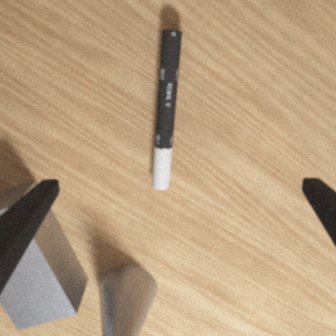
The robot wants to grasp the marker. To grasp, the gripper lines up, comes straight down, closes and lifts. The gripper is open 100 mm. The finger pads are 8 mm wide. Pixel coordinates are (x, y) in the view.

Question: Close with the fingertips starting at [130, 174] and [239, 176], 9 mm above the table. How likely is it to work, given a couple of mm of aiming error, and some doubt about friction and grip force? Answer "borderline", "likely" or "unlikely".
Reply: borderline
